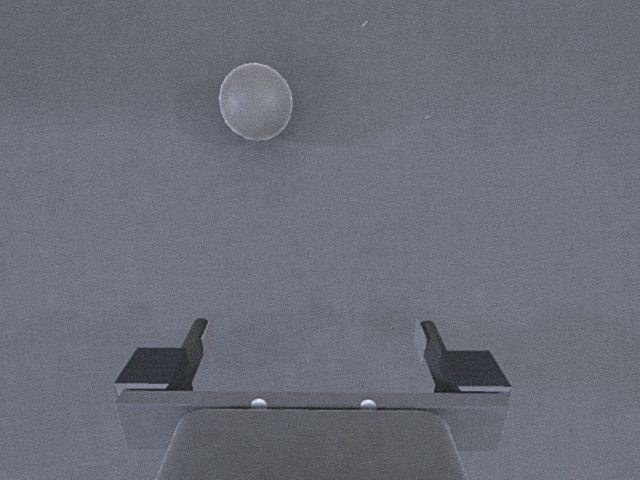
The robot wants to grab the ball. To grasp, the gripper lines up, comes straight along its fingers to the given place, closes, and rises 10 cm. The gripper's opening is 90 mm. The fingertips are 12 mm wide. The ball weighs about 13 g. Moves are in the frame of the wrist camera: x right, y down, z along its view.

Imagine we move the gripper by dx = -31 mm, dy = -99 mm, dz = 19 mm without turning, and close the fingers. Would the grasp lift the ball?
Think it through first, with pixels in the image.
Open fingertips: (163, 120) and (343, 123)
Their height above the table: 13 mm
Way in: clear.
The fingers overlap it by 19 mm from their tips.
Width at the pads: 33 mm
Once gripped, the pads press on it about 10° from head-on.
Weight: about 13 g
Center of mass: (256, 103)
The pads can hold that.
Answer: Yes

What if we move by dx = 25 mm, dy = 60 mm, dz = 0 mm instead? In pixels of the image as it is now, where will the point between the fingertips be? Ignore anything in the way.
(370, 462)

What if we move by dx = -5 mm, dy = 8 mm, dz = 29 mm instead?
(306, 330)

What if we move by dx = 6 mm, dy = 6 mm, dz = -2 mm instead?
(328, 344)
